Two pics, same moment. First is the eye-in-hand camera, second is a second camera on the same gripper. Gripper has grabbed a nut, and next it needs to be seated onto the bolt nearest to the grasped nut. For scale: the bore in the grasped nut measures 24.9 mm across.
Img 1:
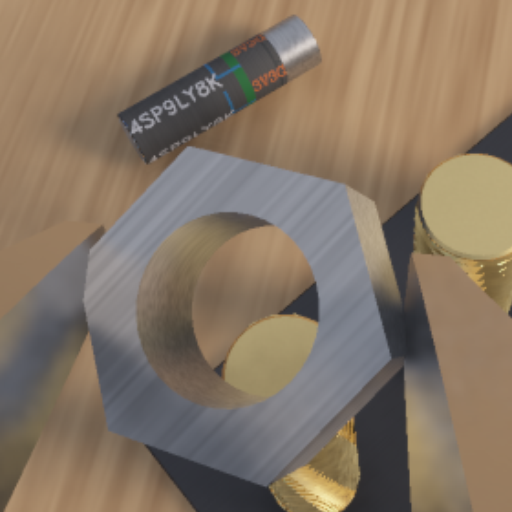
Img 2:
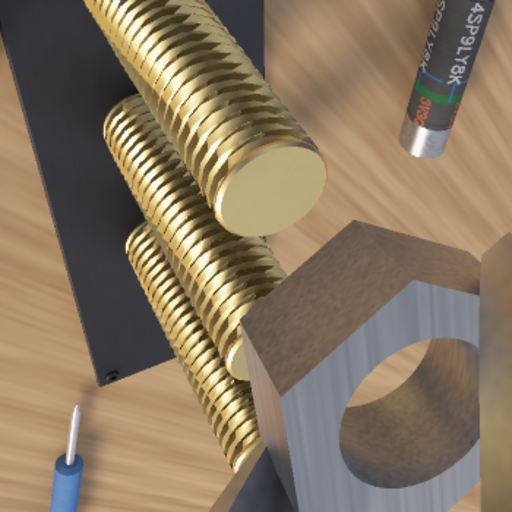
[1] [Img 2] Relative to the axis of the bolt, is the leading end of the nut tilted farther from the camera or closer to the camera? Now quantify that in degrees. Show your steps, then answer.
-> If it were straight, the nut would be seen about 62° from end-on
It's seen about 40° from end-on
Its back end leans 62 - 40 = 22° closer to the camera, so its leading end points farther from the camera
Final answer: 22° farther

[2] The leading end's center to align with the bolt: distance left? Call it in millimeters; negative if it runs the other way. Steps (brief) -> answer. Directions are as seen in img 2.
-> Leading end at (364, 341), bolt at (275, 193)
Gap along the axis ≈ 37.2 mm
Pushed straight on, it lands at (266, 196)
Its miss has a component of 8.8 px left
Scale that way ≈ 5.36 px/mm
Offset = 8.8 / 5.36 = 1.6 mm
Final answer: -1.6

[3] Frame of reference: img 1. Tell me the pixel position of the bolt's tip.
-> (284, 374)

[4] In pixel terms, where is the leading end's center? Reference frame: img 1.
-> (270, 310)

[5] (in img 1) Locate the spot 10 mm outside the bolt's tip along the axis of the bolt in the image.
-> (279, 357)

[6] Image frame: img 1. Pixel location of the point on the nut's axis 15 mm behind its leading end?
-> (238, 309)

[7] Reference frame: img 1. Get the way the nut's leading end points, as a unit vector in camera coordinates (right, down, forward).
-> [0.28, 0.18, 0.94]

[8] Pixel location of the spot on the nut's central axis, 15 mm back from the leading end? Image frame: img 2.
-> (405, 393)

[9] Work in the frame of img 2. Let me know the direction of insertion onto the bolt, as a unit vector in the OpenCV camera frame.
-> [-0.53, -0.64, 0.56]

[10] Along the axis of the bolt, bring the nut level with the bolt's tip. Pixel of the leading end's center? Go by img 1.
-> (290, 381)
